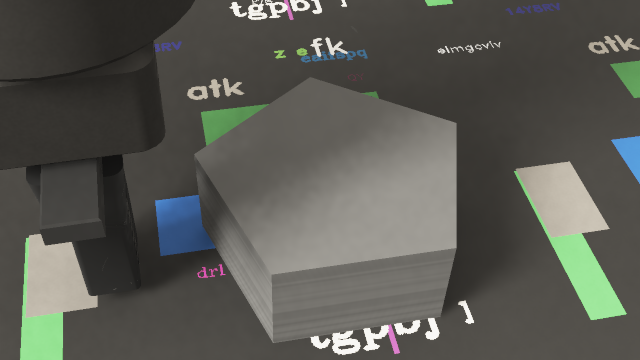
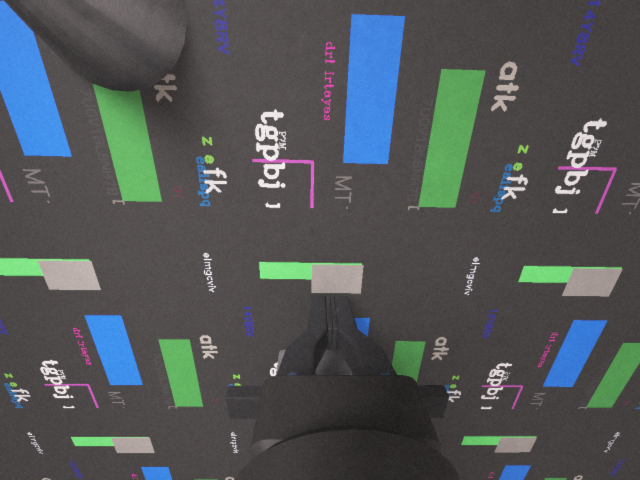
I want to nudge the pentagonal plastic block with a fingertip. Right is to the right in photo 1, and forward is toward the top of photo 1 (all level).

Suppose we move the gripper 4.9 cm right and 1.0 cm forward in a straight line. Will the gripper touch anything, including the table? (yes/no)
yes
